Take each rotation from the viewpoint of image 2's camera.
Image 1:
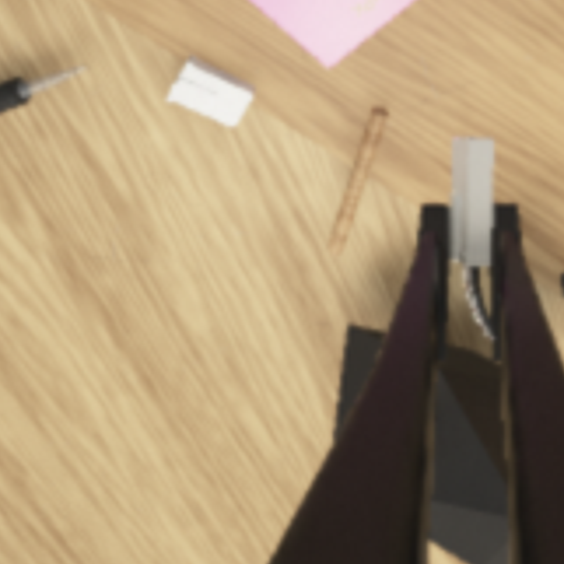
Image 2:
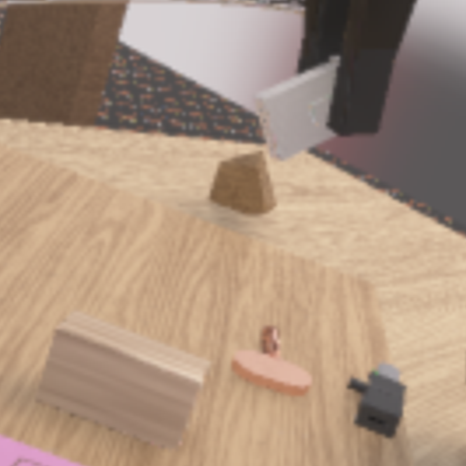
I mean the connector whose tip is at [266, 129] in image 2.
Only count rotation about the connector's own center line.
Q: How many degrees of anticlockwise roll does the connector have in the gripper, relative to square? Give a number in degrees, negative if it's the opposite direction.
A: 12.7
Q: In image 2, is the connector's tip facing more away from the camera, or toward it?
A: toward
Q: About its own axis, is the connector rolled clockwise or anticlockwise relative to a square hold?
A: anticlockwise
